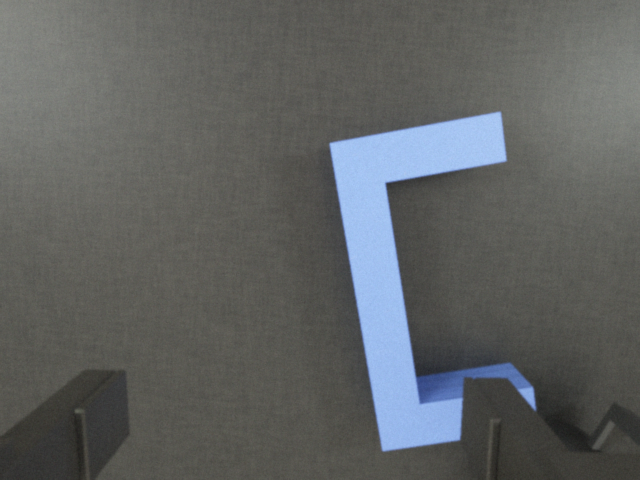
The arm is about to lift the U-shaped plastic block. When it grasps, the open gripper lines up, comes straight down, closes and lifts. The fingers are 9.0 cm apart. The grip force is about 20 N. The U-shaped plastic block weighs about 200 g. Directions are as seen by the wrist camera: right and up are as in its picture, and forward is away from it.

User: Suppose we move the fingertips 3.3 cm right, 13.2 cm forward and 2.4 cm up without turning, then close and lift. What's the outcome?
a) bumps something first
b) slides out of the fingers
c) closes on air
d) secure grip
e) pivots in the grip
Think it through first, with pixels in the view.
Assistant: Open fingertips: (286, 276) and (447, 278)
Their height above the table: 1.5 cm
Way in: clear.
The fingers overlap it by 1.7 cm from their tips.
Width at the pads: 2.7 cm
Once gripped, the pads press on it head-on.
Weight: about 200 g
Center of mass: (408, 287), 1.9 cm horizontally from the middle of where it's gripped
The pads can hold that.
Answer: d
